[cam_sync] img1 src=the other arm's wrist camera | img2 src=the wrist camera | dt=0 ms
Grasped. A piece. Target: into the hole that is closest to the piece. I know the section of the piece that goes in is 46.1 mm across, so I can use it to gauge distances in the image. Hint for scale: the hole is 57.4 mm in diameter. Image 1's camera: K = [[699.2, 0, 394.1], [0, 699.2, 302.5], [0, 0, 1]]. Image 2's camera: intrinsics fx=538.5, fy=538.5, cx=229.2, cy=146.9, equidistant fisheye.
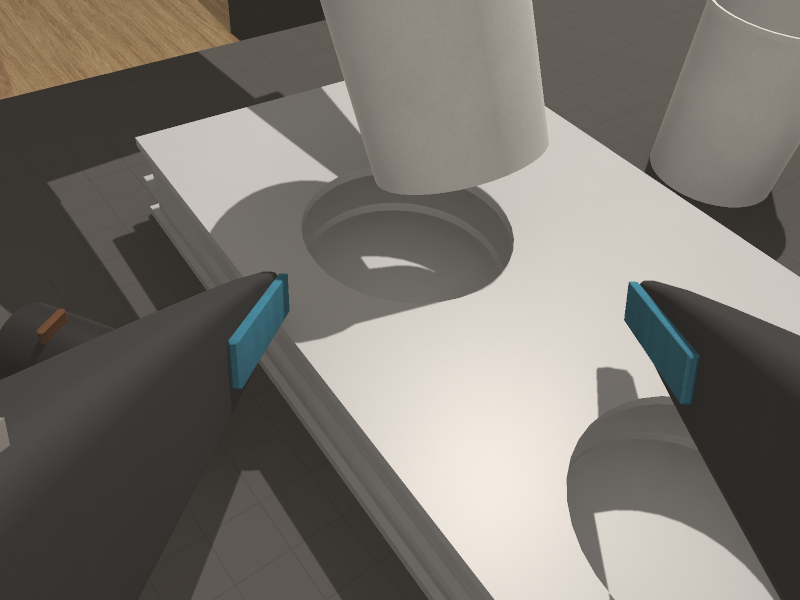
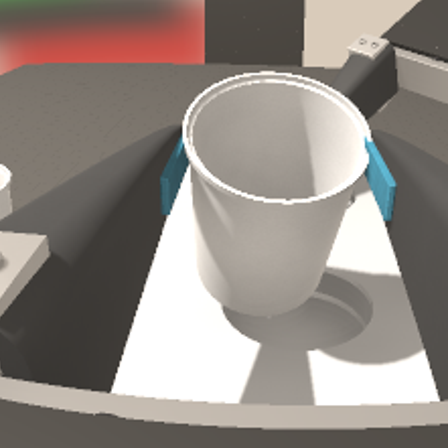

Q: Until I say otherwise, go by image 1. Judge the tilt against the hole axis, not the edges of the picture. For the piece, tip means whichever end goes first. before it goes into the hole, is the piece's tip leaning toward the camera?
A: yes
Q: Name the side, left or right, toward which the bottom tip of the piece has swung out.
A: right
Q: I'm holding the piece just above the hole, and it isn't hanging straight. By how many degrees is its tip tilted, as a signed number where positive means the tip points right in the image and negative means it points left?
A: 21°
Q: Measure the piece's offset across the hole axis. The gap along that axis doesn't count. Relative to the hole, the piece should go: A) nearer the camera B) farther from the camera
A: A
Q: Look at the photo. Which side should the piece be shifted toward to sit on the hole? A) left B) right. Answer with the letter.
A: A
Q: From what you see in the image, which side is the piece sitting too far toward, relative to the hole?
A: The right
